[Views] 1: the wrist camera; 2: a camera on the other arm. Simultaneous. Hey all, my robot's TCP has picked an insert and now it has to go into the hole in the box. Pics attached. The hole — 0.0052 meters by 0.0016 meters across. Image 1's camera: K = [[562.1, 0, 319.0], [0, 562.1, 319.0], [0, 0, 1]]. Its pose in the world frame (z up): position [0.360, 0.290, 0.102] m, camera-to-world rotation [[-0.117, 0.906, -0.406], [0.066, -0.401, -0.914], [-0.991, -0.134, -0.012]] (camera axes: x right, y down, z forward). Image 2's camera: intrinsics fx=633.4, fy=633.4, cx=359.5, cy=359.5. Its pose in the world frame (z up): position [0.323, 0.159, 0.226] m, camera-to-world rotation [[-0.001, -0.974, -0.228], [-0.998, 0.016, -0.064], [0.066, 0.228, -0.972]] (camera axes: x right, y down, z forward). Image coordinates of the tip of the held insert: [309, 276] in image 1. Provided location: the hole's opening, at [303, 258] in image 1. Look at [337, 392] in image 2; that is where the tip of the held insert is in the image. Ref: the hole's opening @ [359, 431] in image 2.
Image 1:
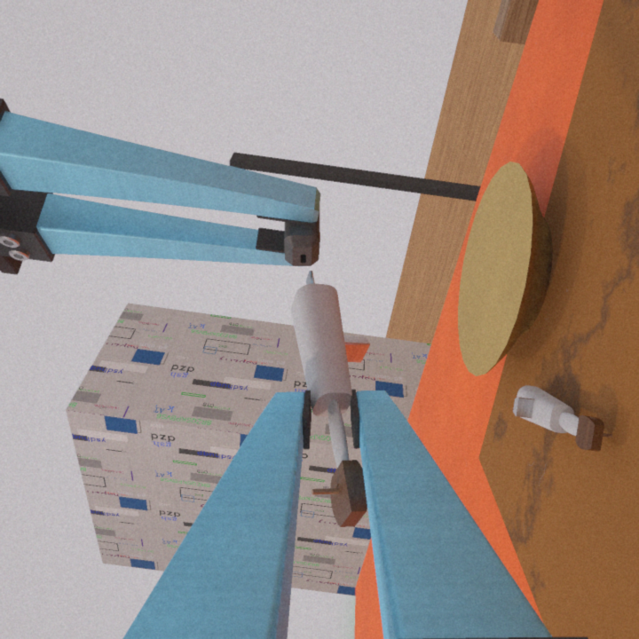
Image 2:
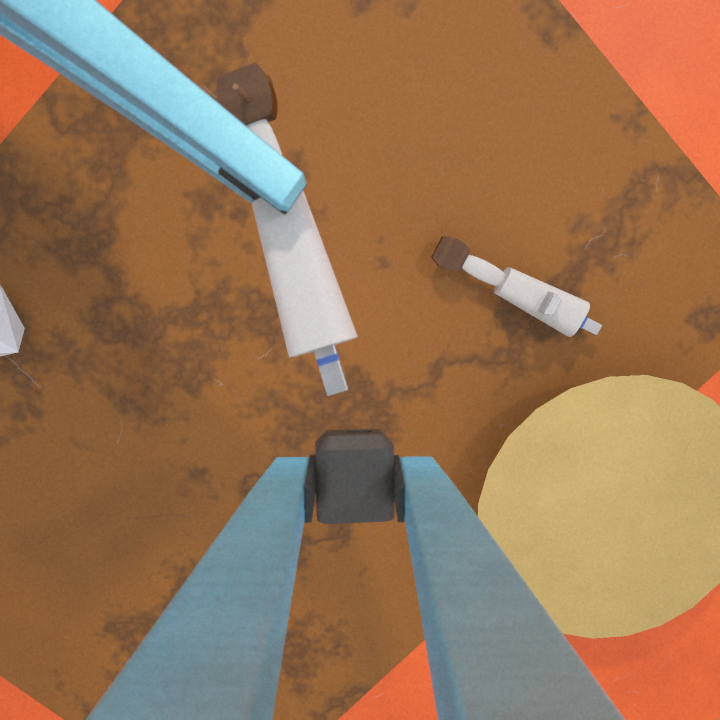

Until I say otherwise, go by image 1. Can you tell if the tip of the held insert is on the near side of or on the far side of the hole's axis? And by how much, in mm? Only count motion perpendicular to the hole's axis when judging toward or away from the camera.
4.0 mm to the near side

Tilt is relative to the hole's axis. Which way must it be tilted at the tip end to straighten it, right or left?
right

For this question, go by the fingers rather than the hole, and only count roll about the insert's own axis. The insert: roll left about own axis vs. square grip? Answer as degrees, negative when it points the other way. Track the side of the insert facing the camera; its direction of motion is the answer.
-16.2

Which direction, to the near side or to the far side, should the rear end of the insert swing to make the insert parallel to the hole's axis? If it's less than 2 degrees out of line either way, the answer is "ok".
Far side

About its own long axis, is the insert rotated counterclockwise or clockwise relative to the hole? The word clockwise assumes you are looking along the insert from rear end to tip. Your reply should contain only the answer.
Clockwise

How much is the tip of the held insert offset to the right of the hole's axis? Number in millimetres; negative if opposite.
1.6

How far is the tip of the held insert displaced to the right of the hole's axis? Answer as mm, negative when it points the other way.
1.6
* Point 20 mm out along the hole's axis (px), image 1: [303, 323]
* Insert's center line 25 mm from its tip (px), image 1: [322, 349]
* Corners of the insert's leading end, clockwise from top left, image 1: [309, 270], [313, 270], [309, 282], [305, 281]
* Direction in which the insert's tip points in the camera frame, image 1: [-0.14, -0.76, 0.63]
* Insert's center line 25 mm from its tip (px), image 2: [301, 272]
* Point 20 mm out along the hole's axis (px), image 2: [358, 331]
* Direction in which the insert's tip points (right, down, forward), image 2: [0.29, 0.96, 0.00]
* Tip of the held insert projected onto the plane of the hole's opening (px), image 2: [338, 430]
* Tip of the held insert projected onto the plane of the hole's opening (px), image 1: [309, 251]

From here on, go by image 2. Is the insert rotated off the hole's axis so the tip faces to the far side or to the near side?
Near side

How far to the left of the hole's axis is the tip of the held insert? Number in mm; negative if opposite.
4.1

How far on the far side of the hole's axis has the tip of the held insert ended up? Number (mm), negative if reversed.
1.3

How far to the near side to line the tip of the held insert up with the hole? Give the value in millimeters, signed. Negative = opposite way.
1.3
